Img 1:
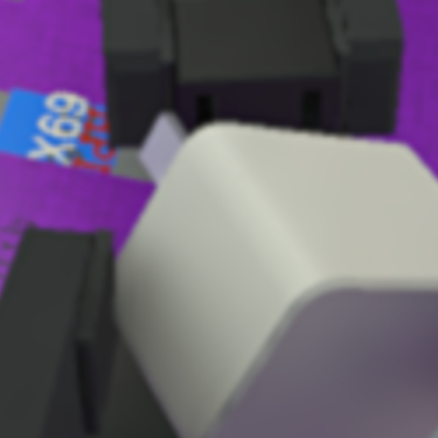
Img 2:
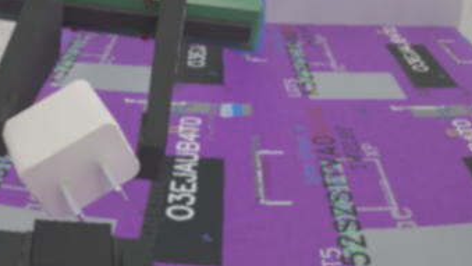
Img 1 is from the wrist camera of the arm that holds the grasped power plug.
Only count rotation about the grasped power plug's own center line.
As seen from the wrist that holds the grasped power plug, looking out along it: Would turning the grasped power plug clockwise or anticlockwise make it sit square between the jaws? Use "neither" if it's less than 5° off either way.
Anticlockwise
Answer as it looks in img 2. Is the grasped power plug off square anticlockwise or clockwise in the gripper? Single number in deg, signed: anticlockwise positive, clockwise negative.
28.8
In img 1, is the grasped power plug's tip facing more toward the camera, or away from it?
Away
